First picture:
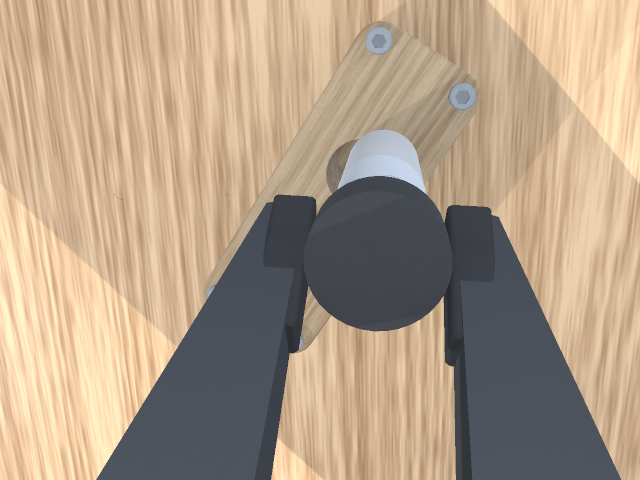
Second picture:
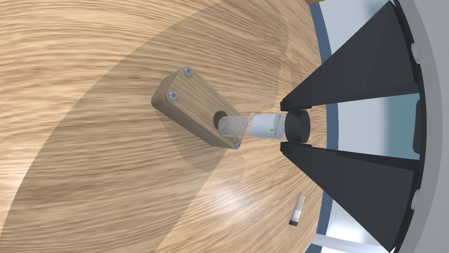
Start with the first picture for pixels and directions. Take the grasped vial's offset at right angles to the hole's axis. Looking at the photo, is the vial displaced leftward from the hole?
No
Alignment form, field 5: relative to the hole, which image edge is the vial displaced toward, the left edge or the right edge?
Right edge
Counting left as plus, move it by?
6 mm
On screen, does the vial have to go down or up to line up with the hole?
Down
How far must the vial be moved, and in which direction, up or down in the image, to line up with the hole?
3 mm down
